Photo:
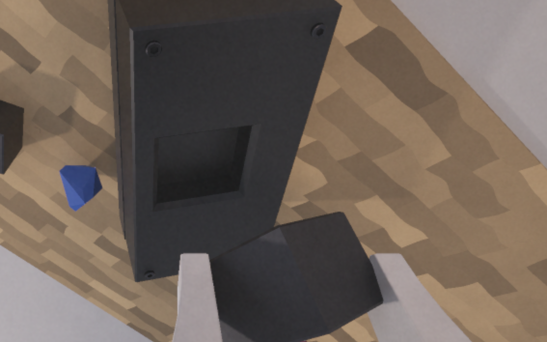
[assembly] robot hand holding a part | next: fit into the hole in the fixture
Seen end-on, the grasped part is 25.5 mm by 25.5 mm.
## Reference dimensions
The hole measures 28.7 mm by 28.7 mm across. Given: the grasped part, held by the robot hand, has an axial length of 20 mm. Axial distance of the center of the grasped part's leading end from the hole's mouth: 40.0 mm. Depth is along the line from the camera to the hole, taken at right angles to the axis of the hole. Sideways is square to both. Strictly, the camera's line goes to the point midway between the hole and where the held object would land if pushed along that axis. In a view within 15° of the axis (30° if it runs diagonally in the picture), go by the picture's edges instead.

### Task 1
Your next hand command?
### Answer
Tilt the part's back end 25° nearer to the camera, pivoting on its leading end. Roll it 29° anticlockwise, as seen from its back end. Move the part 7.4 mm to the left and 15.0 mm further from the camera. Then push it straight in.

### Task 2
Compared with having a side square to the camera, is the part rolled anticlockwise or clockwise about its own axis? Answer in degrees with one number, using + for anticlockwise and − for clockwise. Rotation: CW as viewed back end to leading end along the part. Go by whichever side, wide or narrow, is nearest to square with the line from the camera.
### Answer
36

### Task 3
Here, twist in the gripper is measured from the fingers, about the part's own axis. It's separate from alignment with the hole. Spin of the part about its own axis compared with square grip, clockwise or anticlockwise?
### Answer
Clockwise

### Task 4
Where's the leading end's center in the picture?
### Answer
x=267, y=239

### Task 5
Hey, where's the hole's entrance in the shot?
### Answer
x=203, y=170

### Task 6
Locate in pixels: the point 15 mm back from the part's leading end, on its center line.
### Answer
x=298, y=305

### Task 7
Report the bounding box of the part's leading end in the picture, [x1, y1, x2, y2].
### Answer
[196, 211, 338, 266]

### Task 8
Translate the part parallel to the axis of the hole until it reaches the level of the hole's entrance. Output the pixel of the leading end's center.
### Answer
x=211, y=128
